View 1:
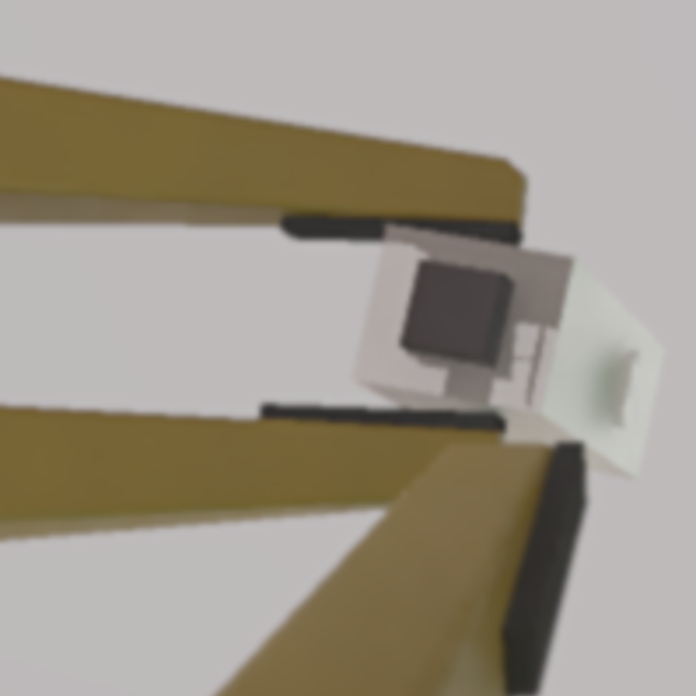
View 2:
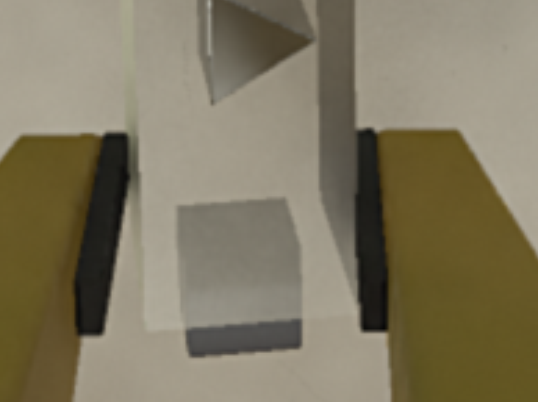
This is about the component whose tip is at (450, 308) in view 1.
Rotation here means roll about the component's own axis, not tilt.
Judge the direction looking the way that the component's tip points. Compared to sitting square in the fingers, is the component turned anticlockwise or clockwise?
anticlockwise
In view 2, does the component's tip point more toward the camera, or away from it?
away
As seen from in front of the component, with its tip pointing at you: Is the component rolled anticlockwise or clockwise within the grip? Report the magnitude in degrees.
clockwise, 8 degrees
